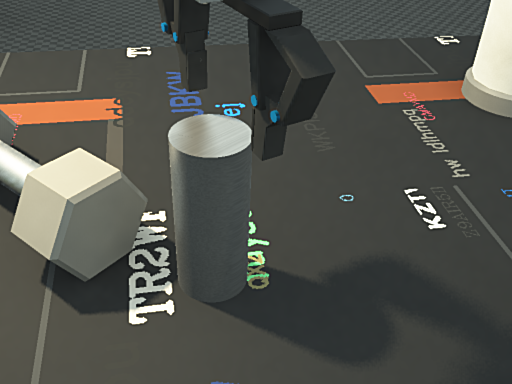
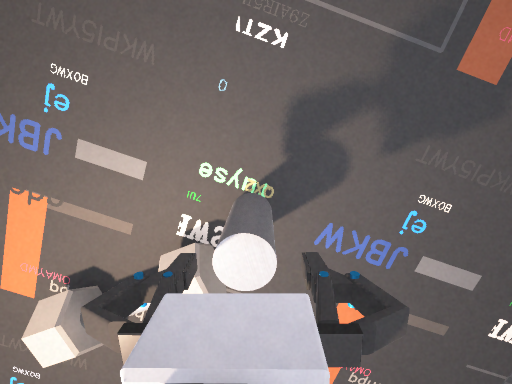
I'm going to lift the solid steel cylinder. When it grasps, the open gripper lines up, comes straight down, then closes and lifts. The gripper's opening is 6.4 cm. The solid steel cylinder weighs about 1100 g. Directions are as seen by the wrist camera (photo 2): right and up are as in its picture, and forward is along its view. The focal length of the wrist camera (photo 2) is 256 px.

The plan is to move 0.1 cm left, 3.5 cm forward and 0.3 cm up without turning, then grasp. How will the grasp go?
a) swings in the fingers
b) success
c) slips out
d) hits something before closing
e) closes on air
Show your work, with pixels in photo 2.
Open fingertips: (205, 244) and (291, 244)
Their height above the table: 7.7 cm
Way in: clear.
The fingers overlap it by 2.4 cm from their tips.
Width at the pads: 4.2 cm
Once gripped, the pads press on it head-on.
Weight: about 1100 g
Center of mass: (248, 232), 0.1 cm horizontally from the middle of where it's gripped
The pads can hold that.
Answer: b
